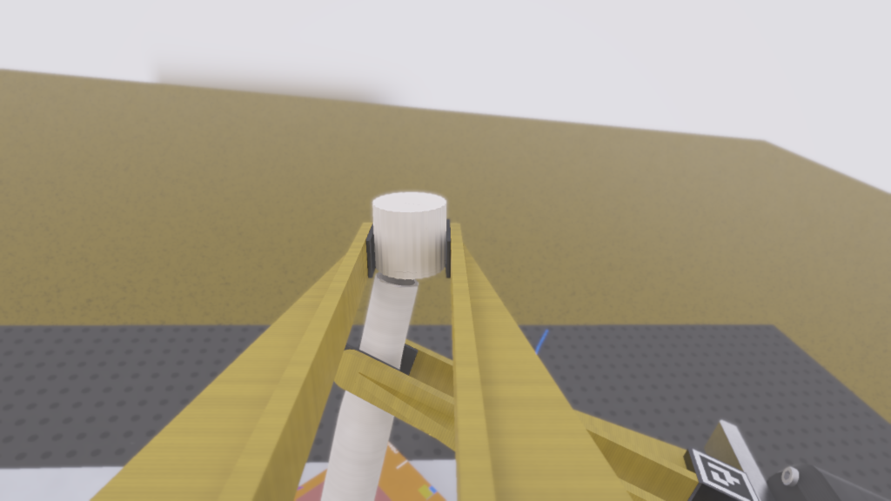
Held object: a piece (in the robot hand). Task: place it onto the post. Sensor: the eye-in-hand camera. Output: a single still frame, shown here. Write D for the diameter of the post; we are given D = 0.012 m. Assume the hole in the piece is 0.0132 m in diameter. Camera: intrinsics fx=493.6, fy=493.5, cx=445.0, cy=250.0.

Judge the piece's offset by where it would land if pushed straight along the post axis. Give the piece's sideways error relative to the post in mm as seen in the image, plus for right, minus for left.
+2.8 mm
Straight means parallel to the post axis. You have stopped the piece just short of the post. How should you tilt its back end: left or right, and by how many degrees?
Right, 13°
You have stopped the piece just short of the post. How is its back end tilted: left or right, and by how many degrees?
Left, 13°
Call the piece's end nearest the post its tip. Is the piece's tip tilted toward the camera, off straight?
No.
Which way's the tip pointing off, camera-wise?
Away from the camera.
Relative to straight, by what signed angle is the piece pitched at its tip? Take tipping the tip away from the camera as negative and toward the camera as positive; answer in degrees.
-7°
